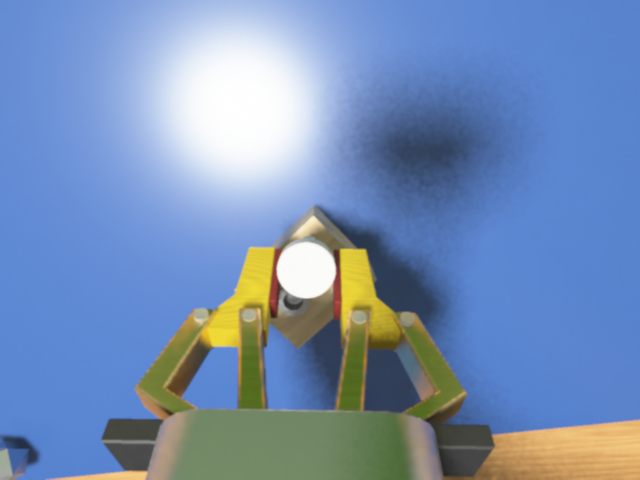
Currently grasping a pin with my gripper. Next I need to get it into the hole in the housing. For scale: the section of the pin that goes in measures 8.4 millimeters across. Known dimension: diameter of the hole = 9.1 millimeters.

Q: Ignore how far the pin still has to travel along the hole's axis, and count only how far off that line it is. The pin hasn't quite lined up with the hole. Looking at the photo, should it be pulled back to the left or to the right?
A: It should be pulled back to the left.

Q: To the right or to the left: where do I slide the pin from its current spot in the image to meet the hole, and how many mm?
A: To the left, 3.4 mm

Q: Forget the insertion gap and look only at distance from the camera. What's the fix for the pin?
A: Move it away from the camera.
